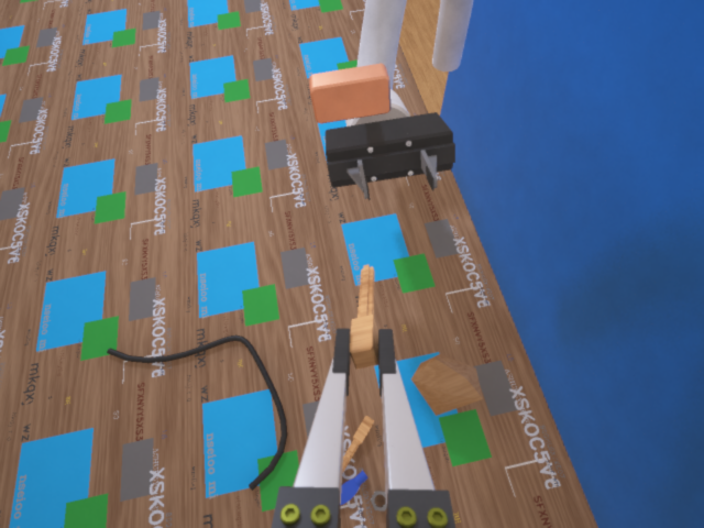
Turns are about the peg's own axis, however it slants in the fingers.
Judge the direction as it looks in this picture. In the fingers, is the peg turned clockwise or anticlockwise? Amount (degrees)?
17° anticlockwise
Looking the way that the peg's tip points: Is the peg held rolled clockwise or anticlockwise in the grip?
Anticlockwise
